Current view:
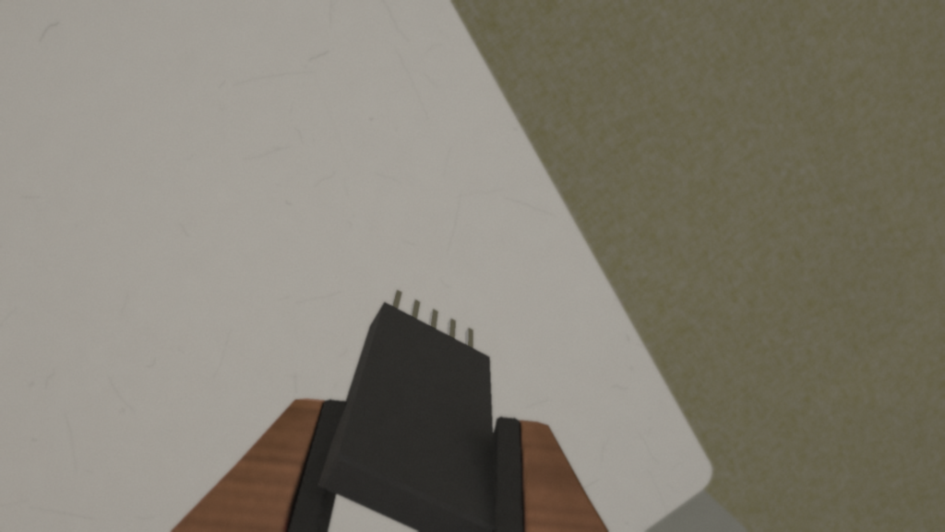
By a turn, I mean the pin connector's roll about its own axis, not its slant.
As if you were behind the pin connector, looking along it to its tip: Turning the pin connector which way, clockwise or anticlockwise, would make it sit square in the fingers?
Anticlockwise
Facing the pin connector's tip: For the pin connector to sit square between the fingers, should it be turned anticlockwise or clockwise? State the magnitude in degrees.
24 degrees clockwise
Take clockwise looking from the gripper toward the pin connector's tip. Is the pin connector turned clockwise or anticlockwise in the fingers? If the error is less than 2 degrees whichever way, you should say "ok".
Clockwise
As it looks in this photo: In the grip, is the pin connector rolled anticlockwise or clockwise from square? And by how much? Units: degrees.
24 degrees clockwise
